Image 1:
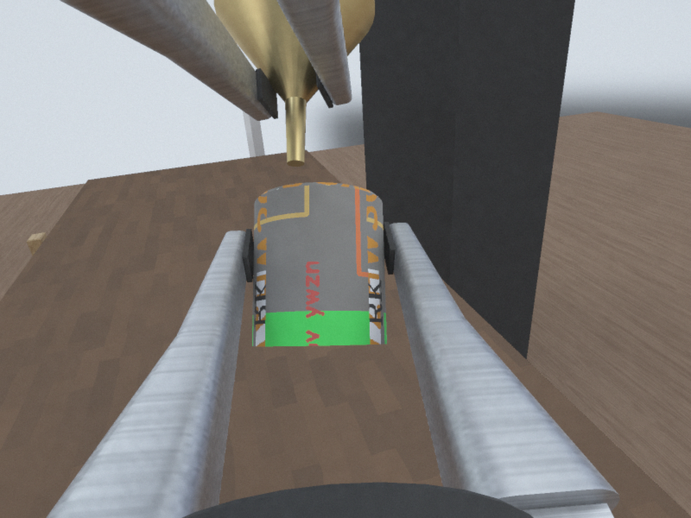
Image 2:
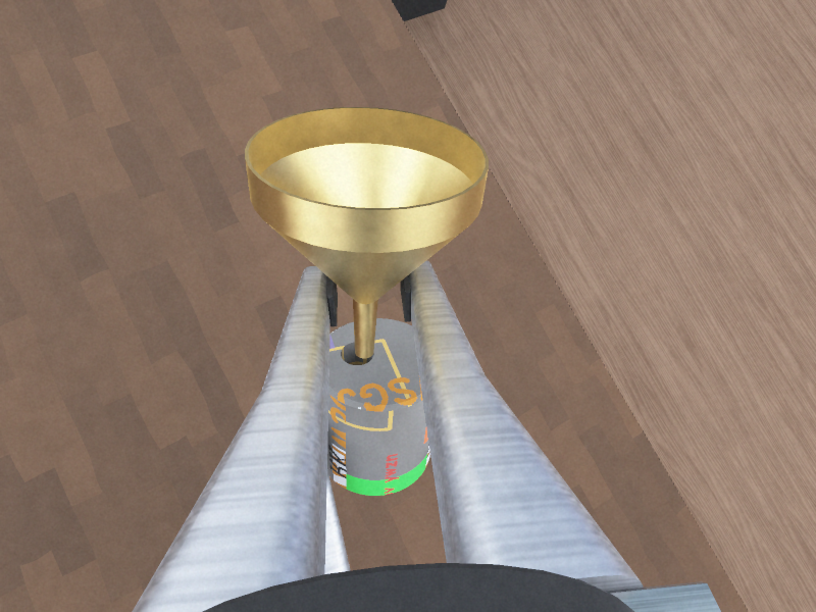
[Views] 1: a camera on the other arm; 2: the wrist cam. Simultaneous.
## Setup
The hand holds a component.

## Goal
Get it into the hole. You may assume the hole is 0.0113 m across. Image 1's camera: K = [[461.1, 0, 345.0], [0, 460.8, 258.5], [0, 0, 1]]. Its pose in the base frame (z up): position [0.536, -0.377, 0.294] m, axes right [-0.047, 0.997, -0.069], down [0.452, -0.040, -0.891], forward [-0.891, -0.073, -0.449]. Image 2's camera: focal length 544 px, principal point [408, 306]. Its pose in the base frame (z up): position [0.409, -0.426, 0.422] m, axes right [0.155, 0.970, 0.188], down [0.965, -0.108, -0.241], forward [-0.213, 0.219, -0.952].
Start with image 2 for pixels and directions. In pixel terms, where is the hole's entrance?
[357, 353]

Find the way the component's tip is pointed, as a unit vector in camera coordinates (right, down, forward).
[-0.07, 0.77, 0.63]

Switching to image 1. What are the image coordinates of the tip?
[295, 163]

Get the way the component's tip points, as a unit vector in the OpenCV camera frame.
[0.02, 0.98, -0.17]

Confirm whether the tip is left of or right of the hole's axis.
left

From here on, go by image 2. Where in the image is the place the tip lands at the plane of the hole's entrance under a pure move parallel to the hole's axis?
[363, 376]

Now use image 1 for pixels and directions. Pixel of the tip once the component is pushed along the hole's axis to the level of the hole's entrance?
[295, 196]

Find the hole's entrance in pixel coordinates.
[300, 205]

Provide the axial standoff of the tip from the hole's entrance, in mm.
11.4 mm

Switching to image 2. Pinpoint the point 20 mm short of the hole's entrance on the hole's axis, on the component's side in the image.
[357, 308]

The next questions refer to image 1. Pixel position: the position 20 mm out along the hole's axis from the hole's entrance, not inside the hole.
[300, 152]

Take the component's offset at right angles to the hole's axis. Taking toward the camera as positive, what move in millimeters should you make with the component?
-10.9 mm

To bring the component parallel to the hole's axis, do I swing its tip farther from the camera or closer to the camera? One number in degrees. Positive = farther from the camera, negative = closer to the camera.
0

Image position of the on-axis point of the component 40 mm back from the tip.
[295, 55]

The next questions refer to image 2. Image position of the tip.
[364, 351]

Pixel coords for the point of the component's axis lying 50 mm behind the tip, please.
[367, 210]

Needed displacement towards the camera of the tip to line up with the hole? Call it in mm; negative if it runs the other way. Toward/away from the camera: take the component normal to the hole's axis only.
-10.8

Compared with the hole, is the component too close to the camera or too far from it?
Too close
